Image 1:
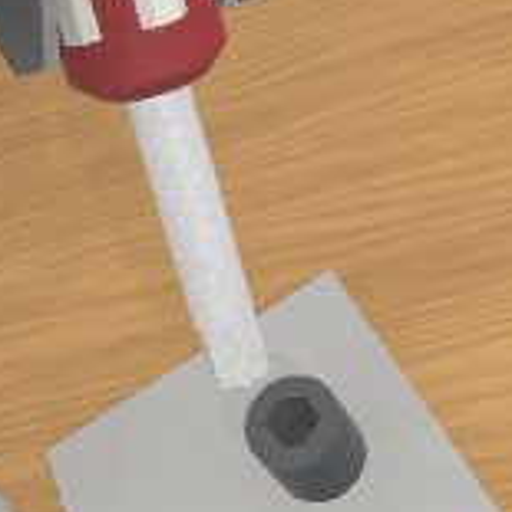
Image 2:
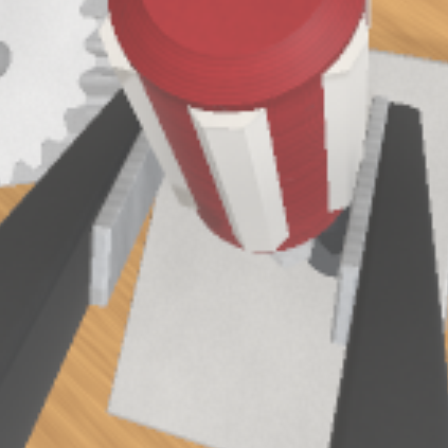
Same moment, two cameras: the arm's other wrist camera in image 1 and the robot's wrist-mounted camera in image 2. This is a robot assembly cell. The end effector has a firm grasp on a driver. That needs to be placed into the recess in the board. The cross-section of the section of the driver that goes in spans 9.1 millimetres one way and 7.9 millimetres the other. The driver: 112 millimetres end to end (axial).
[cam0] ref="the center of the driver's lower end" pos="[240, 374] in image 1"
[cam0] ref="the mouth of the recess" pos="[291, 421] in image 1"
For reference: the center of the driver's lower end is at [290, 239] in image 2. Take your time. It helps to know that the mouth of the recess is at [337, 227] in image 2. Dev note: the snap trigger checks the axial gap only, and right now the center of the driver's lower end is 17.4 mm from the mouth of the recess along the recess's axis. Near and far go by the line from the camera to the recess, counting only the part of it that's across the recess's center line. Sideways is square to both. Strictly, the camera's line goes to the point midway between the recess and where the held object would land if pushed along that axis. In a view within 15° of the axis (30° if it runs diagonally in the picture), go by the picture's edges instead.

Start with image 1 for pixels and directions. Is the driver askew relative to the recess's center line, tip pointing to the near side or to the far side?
near side

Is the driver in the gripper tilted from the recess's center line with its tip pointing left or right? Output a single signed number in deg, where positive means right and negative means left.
-20

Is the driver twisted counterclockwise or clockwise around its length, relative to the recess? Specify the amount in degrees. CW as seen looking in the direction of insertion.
counterclockwise, 4°
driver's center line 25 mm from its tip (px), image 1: [197, 226]
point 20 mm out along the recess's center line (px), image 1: [241, 359]
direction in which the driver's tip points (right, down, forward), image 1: [0.29, 0.93, 0.24]
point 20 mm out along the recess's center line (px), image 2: [291, 240]
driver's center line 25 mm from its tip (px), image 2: [283, 203]
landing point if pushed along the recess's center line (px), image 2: [330, 227]
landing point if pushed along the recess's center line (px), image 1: [285, 427]

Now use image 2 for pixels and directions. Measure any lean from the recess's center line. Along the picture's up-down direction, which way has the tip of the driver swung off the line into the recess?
Downward
